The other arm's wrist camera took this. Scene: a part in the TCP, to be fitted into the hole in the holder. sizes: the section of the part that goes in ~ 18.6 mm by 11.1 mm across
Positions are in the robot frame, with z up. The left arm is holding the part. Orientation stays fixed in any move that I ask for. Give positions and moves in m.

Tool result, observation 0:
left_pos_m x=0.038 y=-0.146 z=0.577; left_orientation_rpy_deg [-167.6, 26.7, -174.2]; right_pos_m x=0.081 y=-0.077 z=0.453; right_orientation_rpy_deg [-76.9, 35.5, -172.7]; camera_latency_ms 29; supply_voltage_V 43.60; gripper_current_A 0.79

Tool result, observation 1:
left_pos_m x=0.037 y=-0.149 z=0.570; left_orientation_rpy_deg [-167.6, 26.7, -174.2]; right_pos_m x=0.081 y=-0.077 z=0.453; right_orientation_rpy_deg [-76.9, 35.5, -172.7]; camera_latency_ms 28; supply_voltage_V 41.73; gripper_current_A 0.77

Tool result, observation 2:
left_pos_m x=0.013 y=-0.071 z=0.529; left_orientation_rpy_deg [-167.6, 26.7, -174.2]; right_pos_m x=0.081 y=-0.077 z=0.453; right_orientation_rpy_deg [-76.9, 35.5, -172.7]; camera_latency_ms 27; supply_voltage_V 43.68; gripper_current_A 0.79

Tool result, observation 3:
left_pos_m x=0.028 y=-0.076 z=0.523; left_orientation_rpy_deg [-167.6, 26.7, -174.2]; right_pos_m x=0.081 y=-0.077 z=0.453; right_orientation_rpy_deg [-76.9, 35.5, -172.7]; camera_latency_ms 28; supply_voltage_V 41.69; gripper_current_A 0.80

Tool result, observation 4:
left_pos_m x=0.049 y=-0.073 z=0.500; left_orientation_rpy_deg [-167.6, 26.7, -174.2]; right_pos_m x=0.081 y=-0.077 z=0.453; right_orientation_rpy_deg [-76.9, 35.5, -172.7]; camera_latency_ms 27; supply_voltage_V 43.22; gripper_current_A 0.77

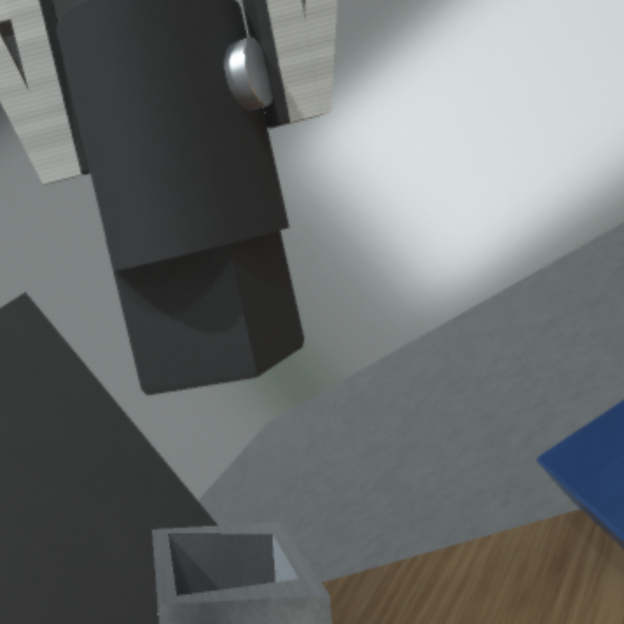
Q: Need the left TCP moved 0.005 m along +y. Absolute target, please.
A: x=0.049 y=-0.068 z=0.500
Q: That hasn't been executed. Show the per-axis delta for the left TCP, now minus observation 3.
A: x=0.021 y=0.003 z=-0.023
